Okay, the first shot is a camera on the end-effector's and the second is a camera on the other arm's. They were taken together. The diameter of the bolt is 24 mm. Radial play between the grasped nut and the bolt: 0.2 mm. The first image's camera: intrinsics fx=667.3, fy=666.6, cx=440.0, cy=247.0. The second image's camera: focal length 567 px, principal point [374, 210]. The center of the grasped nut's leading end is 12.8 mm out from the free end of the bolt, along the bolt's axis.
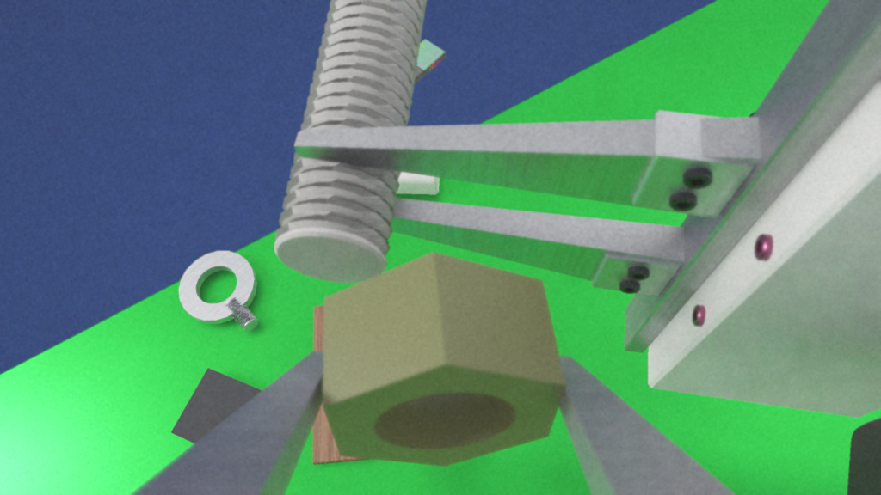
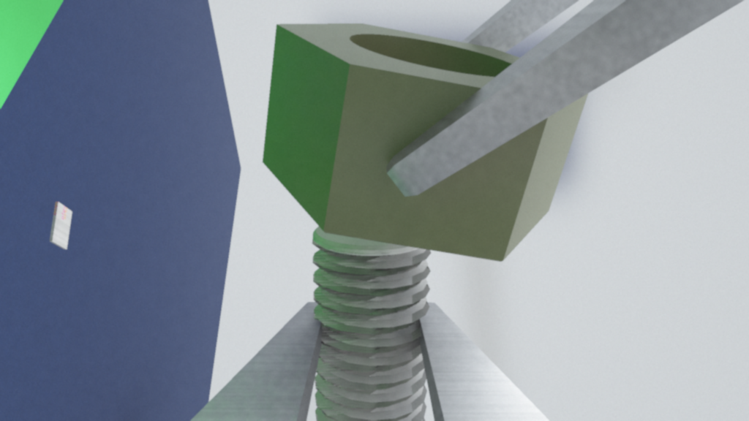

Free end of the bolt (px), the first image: [329, 261]
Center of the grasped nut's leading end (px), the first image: [434, 320]
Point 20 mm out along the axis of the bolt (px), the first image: [312, 353]
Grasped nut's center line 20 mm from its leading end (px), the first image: [445, 420]
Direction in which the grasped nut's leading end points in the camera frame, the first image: [-0.09, -0.80, 0.59]
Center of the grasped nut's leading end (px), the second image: [407, 188]
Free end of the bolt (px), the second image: [371, 229]
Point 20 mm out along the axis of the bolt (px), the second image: [371, 127]
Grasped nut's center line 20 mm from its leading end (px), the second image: [436, 56]
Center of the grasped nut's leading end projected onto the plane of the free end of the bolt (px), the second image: [405, 268]
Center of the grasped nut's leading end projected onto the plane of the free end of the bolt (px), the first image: [441, 259]

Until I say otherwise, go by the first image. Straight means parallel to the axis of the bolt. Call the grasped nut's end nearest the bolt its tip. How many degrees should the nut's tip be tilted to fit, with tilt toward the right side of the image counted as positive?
9°

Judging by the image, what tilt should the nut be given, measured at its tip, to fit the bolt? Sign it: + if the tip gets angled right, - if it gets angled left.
9°

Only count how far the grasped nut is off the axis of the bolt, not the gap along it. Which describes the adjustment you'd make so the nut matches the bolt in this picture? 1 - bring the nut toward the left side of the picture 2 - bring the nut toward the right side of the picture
1

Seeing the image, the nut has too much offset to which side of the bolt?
The right

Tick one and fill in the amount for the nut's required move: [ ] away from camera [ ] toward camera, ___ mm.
Away from camera, 9 mm

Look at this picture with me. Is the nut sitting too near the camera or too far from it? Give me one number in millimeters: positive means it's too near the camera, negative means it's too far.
+9 mm

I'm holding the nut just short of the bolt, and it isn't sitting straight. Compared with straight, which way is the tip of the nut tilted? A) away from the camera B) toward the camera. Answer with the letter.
A

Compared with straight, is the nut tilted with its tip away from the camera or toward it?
It's tilted with its tip away from the camera.
